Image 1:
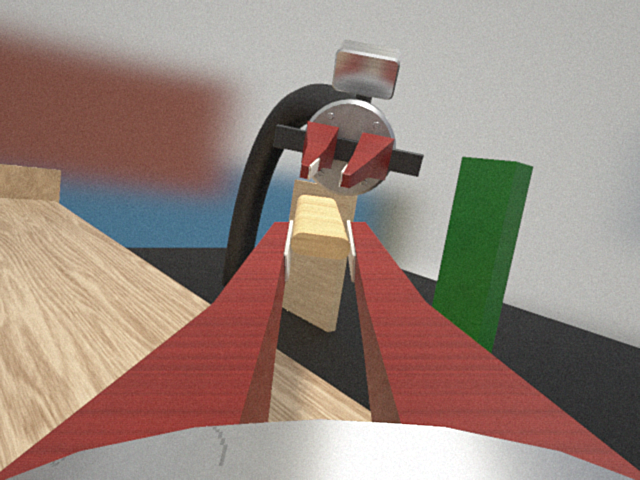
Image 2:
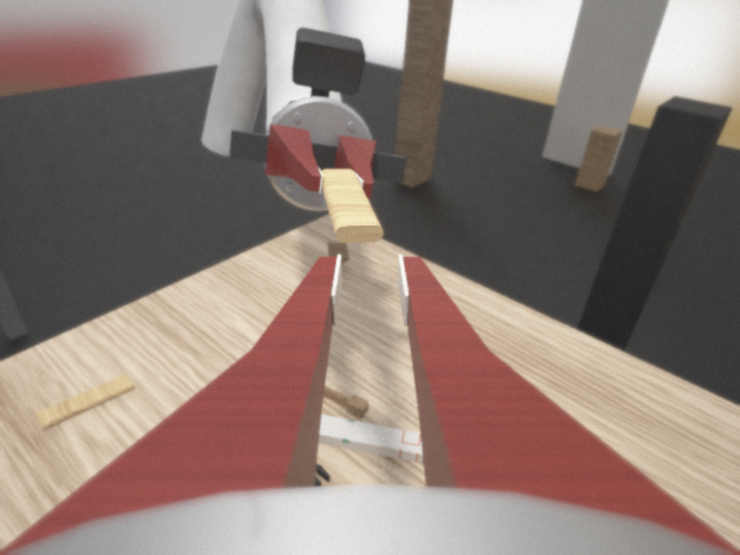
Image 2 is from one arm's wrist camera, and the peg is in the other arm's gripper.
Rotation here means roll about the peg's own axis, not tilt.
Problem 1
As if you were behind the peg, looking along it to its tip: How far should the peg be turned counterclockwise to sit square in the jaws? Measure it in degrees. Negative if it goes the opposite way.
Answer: 8.1
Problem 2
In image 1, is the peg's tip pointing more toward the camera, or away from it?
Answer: Away
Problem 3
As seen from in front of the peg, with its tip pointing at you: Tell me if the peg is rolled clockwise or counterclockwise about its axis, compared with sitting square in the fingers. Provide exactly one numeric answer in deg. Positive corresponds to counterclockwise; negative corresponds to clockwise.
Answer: 8.1
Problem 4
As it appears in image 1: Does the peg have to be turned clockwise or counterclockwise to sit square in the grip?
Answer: Counterclockwise
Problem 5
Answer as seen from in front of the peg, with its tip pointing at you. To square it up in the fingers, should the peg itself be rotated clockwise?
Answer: Yes
